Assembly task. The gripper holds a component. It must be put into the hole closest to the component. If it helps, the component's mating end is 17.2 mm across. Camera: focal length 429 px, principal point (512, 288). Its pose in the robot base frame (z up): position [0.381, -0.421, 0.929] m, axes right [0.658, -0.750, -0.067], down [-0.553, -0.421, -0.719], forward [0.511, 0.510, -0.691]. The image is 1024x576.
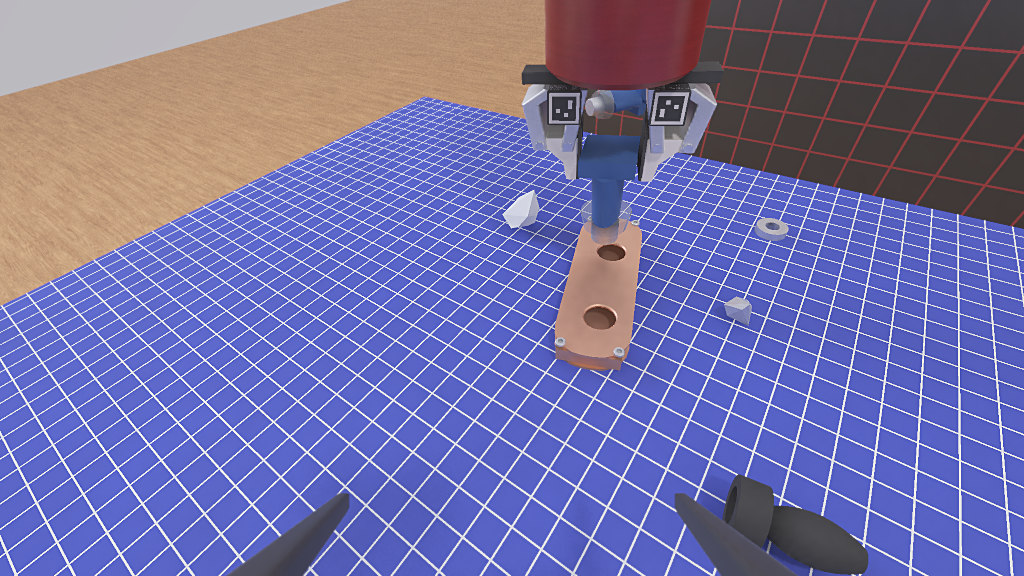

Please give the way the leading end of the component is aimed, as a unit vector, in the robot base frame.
[0.01, -0.02, -1.00]
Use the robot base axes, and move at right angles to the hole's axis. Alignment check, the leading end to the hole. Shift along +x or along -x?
+x
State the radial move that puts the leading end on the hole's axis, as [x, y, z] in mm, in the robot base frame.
[3.1, -4.9, 0.0]
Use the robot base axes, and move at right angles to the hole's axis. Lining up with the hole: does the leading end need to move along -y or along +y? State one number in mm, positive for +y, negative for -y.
-5
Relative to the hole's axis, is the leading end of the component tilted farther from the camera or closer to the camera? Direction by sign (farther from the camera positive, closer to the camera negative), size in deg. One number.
0
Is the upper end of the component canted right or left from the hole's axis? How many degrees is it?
1° left
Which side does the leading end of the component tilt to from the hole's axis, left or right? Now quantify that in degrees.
1° right
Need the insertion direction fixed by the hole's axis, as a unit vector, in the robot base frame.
[0.00, 0.00, -1.00]
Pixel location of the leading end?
(604, 237)
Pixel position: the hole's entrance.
(611, 251)
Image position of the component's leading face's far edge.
(605, 229)
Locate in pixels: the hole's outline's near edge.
(610, 260)
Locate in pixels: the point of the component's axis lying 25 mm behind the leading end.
(606, 204)
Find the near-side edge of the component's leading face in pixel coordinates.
(603, 244)
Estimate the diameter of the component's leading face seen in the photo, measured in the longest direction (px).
25
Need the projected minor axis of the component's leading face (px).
15
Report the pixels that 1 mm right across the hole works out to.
1.5
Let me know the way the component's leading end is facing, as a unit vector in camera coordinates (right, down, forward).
[0.09, 0.72, 0.69]
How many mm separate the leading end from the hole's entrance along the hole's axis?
11 mm
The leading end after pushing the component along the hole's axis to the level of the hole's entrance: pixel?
(602, 250)
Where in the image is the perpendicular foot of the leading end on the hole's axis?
(613, 237)
